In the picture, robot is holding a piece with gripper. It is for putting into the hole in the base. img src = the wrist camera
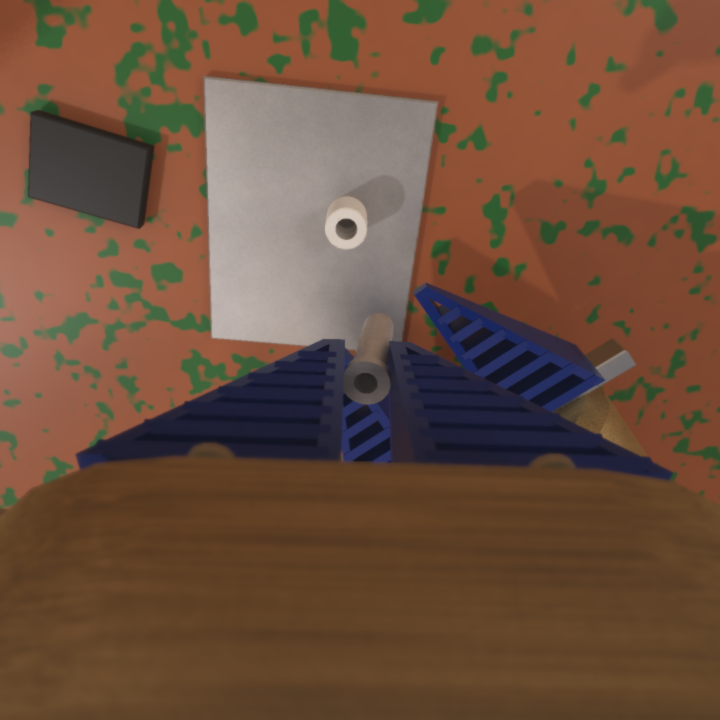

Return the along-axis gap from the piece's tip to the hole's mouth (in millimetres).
62.9
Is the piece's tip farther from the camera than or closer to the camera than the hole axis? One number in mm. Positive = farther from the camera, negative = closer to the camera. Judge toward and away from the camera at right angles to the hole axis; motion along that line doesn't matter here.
2.0
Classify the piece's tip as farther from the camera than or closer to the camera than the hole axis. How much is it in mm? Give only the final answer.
2.0 mm farther
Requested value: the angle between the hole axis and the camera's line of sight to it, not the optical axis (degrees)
17
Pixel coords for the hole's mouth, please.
[346, 229]
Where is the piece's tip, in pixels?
[378, 327]
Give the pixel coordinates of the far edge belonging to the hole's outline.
[346, 239]
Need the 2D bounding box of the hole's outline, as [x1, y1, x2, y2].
[335, 218, 357, 239]
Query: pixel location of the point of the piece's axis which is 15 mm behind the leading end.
[371, 359]
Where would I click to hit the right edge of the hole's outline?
[357, 228]
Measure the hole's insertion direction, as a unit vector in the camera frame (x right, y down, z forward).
[-0.01, -0.49, 0.87]
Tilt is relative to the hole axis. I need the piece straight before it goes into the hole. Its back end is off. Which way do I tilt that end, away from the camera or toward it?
Away from the camera.
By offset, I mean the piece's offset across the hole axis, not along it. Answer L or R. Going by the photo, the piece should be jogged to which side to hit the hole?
L
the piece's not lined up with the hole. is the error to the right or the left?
to the right
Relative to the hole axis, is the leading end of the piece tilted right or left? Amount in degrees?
7° right
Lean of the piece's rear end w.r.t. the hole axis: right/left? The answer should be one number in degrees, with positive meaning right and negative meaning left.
-7
